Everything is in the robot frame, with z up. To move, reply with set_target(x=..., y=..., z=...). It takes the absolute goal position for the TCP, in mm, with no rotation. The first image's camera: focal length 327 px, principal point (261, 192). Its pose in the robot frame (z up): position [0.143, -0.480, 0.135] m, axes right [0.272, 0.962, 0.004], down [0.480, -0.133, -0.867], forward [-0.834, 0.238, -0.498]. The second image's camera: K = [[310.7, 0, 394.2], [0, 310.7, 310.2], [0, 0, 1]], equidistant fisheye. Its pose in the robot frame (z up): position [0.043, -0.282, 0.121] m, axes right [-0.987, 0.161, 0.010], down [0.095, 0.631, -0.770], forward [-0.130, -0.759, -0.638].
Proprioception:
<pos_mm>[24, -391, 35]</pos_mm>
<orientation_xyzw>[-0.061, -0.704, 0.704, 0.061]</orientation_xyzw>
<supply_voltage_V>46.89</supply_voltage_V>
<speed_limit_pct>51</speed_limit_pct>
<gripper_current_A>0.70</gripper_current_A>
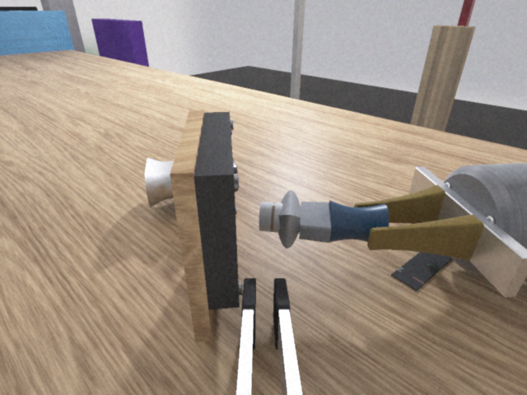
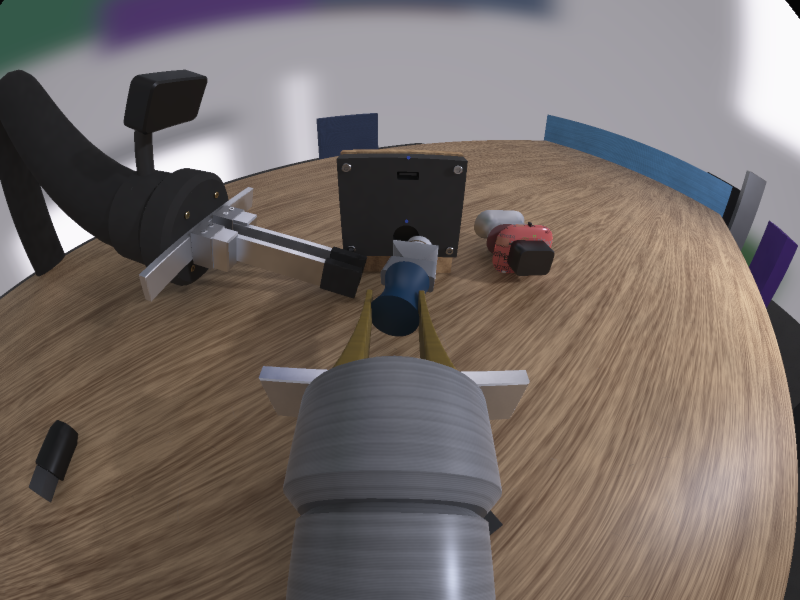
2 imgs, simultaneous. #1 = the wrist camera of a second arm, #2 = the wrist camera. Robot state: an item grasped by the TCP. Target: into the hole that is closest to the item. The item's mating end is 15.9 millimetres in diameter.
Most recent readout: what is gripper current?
0.70 A
